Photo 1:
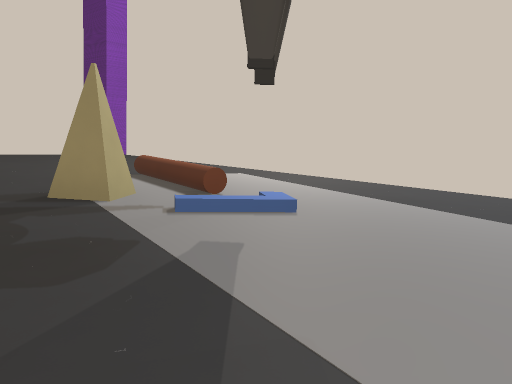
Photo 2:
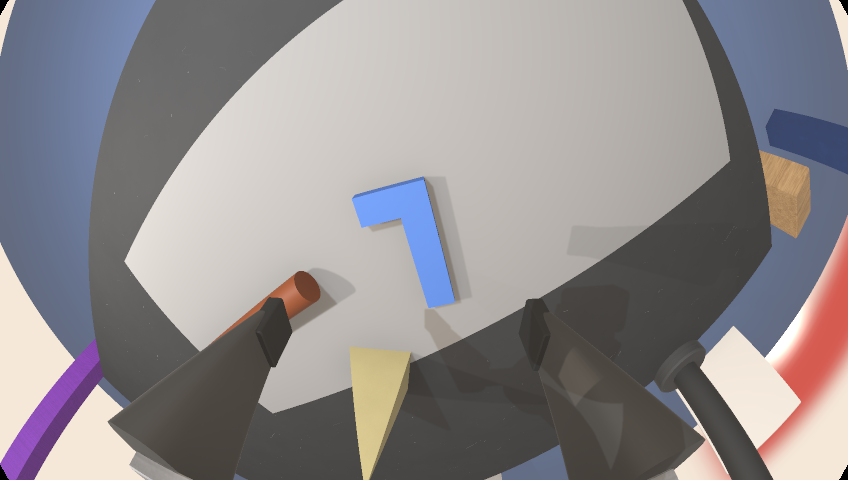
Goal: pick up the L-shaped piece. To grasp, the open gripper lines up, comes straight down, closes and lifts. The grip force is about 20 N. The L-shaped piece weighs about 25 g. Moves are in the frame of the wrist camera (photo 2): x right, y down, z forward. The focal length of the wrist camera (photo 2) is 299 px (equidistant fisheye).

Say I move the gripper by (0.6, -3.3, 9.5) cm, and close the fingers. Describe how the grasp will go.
It's held firmly, and lifts cleanly.

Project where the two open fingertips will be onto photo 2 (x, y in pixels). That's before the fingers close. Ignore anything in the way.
(353, 237) and (487, 236)

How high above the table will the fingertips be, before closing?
0.7 cm
